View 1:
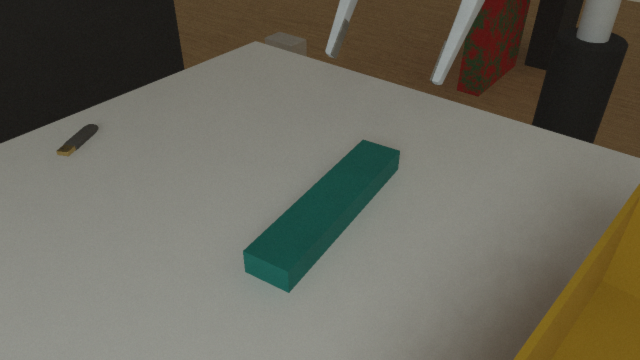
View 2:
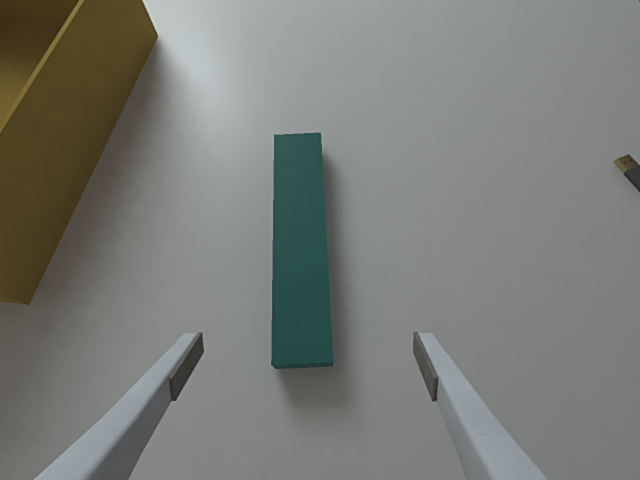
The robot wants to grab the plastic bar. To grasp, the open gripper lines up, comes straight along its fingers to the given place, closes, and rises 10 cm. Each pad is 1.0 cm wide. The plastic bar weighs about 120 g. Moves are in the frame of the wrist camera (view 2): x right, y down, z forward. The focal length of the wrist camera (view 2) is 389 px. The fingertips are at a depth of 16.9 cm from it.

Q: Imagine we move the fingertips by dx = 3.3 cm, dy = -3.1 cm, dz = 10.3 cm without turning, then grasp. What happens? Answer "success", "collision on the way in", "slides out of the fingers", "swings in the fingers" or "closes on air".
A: collision on the way in

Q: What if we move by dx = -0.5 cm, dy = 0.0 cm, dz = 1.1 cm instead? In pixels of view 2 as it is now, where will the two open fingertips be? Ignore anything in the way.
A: (200, 335) and (396, 334)

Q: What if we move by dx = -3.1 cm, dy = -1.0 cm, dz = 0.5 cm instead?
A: (138, 317) and (341, 316)

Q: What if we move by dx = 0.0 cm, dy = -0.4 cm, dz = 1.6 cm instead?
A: (213, 325) and (404, 324)

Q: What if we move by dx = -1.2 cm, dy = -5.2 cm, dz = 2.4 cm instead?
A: (194, 224) and (377, 222)

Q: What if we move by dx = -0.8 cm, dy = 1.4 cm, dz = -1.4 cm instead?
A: (174, 386) and (402, 386)

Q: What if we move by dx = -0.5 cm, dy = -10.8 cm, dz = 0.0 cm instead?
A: (190, 94) and (400, 90)

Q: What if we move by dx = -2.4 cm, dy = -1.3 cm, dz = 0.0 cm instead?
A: (147, 313) and (356, 312)

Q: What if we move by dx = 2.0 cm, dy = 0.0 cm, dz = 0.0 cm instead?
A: (249, 341) and (460, 341)
